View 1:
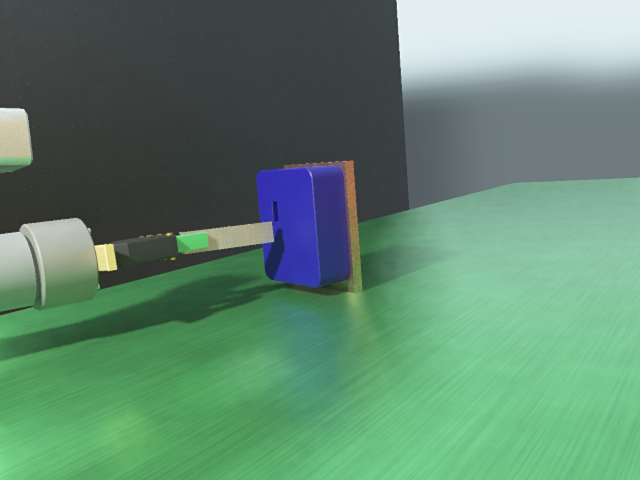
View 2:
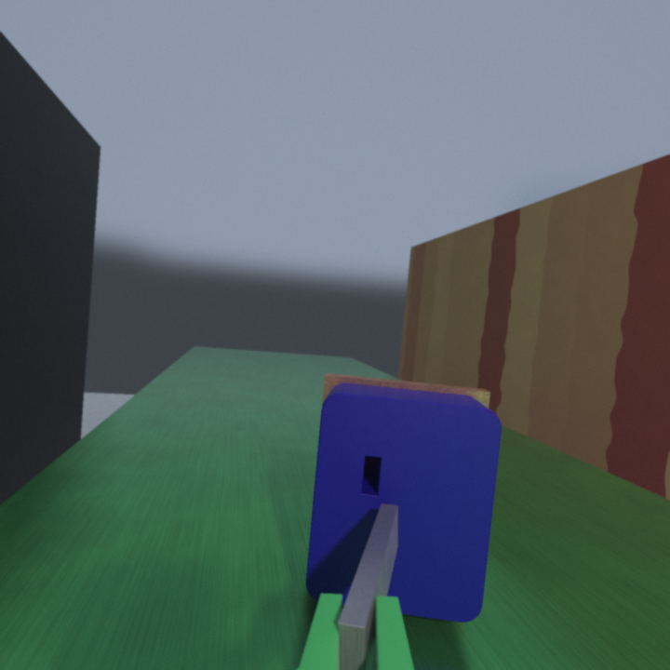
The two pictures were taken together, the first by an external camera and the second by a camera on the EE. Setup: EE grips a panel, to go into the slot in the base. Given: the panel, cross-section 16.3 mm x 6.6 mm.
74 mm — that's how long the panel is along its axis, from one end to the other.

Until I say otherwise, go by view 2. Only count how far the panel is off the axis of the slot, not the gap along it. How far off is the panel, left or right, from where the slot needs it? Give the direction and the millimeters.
6 mm right
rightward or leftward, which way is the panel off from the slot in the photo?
rightward
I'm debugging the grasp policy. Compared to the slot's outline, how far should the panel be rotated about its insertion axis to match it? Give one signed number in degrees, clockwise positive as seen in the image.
5°
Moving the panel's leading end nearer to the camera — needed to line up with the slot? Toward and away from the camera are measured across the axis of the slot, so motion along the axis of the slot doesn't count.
Yes
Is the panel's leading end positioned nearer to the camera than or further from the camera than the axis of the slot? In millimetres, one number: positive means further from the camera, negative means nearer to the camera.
+16
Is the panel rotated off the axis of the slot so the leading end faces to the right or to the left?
Right
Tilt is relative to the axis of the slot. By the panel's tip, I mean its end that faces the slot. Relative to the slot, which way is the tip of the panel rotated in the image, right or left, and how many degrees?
Right, 10 degrees
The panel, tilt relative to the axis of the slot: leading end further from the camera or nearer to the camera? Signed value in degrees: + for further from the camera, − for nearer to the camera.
+2
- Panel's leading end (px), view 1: (271,231)
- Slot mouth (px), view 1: (275,211)
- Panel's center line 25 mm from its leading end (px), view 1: (242,235)
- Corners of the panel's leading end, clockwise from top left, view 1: (268,221), (271,221), (274,241), (271,241)
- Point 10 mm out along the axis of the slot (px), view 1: (265,213)
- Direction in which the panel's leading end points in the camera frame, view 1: [0.87, -0.12, 0.48]
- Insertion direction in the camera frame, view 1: [0.77, -0.14, 0.62]
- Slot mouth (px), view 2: (371,476)
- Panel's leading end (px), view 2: (389,524)
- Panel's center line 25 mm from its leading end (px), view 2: (380,555)
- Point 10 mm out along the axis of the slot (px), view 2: (371,484)
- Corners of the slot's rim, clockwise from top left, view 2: (365,456), (381,457), (377,496), (361,494)
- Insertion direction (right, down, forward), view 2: [0.08, -0.03, 1.00]
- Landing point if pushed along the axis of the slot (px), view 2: (388,511)
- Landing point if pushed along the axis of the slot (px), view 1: (282,229)
